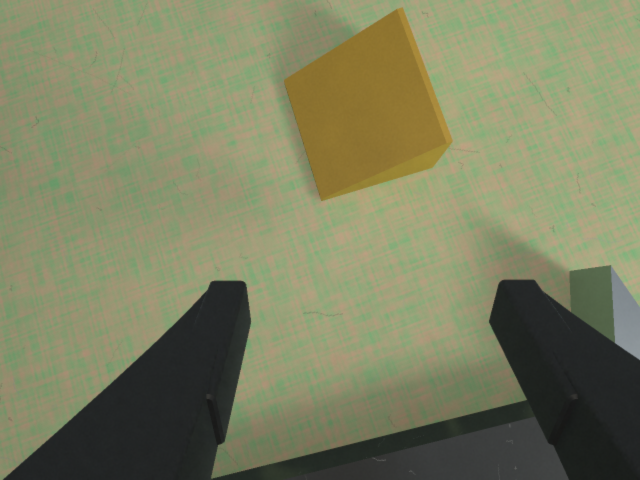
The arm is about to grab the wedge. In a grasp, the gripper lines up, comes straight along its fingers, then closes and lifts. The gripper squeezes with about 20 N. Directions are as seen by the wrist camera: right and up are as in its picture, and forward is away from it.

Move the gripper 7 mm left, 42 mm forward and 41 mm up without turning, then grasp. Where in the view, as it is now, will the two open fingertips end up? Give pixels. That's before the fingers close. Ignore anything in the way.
[249, 159] and [418, 158]

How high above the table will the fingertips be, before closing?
13 mm

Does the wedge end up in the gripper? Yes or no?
No

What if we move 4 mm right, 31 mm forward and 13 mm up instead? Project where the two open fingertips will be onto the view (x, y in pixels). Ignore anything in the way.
[280, 243] and [463, 242]
